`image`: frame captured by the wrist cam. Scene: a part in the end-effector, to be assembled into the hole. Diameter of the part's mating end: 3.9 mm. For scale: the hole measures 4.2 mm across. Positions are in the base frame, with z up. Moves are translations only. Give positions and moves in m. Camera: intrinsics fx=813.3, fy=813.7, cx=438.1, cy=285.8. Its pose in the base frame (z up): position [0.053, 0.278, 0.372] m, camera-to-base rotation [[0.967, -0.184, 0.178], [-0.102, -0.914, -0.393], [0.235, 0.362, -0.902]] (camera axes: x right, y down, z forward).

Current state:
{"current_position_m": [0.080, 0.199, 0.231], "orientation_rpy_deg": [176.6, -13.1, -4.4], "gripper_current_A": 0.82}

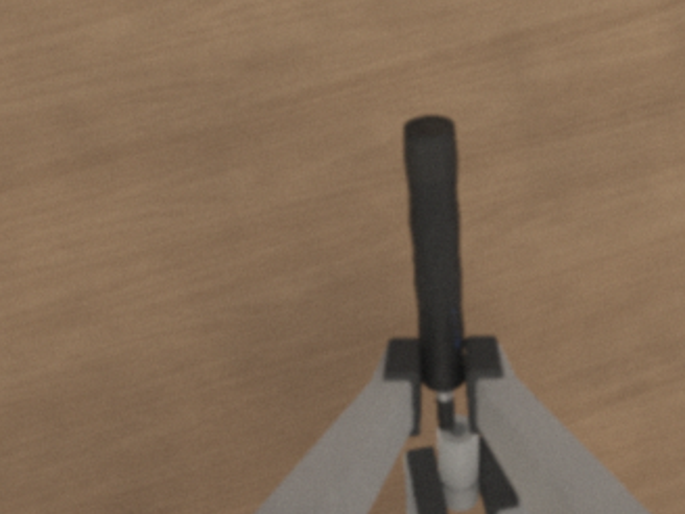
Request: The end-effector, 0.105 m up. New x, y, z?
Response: [0.080, 0.199, 0.336]
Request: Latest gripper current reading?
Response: 0.82 A
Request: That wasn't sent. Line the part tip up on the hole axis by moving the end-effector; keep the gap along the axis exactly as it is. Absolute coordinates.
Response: [0.082, 0.199, 0.232]
